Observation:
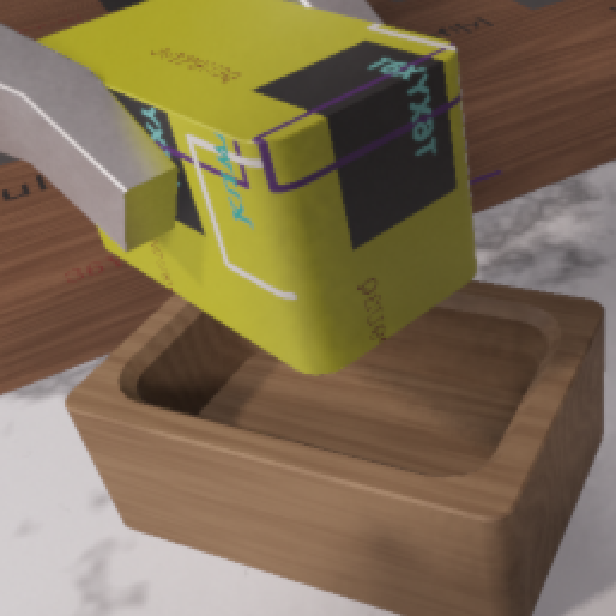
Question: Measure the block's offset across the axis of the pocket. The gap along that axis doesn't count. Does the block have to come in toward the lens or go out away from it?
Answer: in

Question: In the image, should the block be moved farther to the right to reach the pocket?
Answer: Yes

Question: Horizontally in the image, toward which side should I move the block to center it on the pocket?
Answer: The right.

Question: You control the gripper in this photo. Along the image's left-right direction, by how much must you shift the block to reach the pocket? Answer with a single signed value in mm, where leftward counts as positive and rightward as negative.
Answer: -5 mm

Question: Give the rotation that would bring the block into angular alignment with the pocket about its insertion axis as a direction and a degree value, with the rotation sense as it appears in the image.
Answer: anticlockwise 21 deg

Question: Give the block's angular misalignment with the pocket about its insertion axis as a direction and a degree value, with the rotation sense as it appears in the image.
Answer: clockwise 21 deg
